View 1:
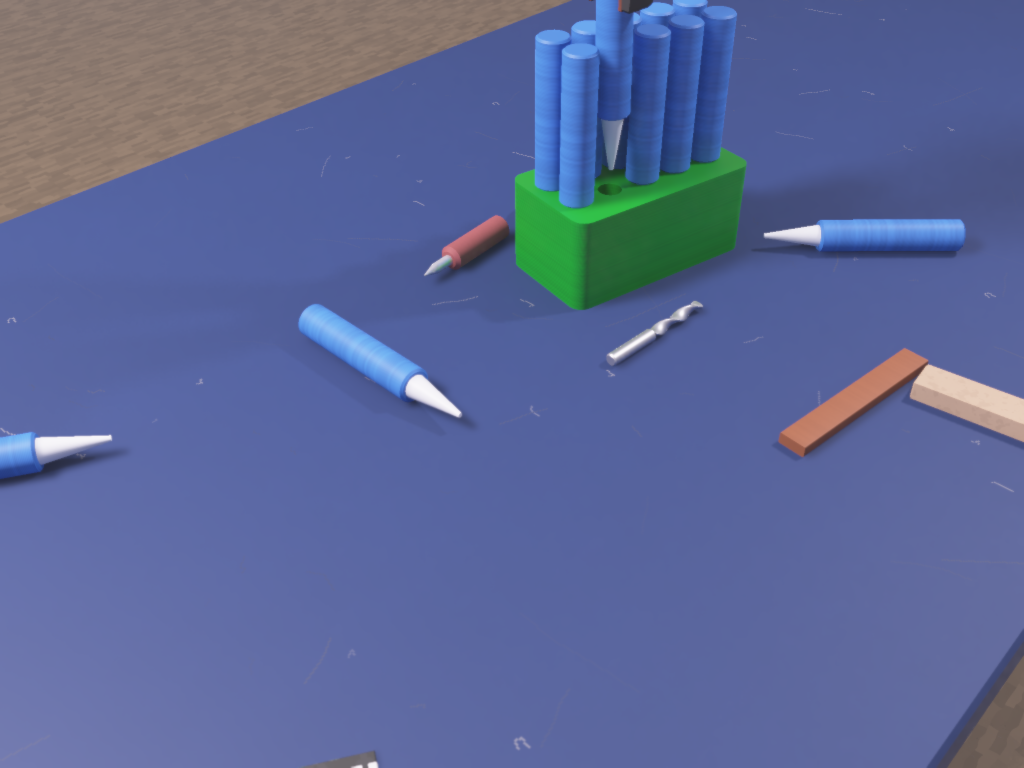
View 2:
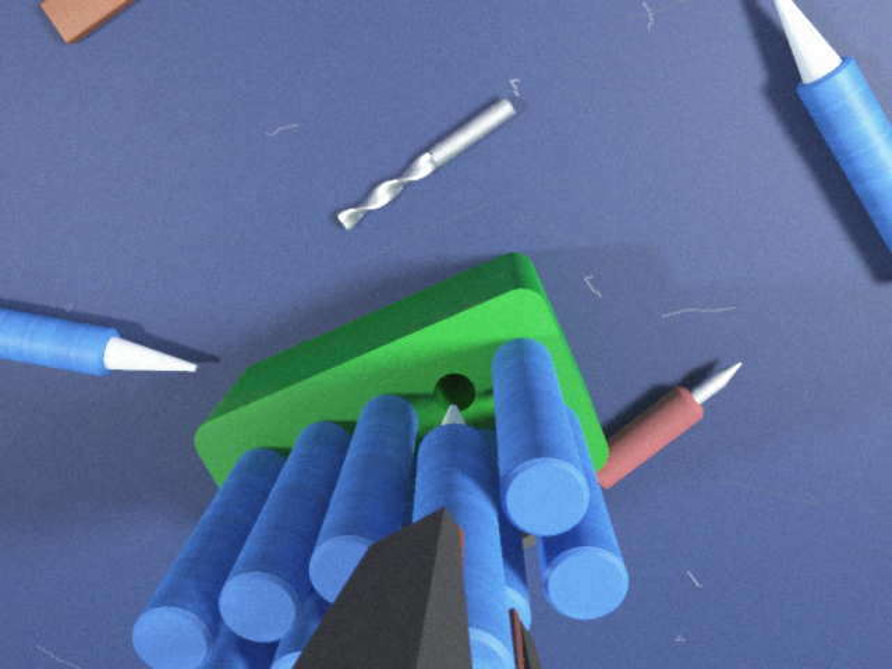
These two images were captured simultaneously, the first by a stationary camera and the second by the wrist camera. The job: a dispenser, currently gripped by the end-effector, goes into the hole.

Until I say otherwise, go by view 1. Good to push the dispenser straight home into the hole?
Yes. It's lined up and straight, so guide it straight in.
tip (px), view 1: (611, 168)
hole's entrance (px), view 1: (609, 189)
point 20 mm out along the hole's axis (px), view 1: (611, 151)
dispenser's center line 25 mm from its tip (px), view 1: (612, 120)
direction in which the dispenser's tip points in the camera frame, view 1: [0.04, 0.77, 0.64]
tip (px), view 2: (453, 408)
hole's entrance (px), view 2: (454, 393)
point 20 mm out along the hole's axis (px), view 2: (452, 422)
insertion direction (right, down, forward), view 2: [0.03, -0.30, 0.95]
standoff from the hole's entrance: 10.9 mm
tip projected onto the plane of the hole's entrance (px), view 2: (454, 393)
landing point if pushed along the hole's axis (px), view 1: (609, 189)
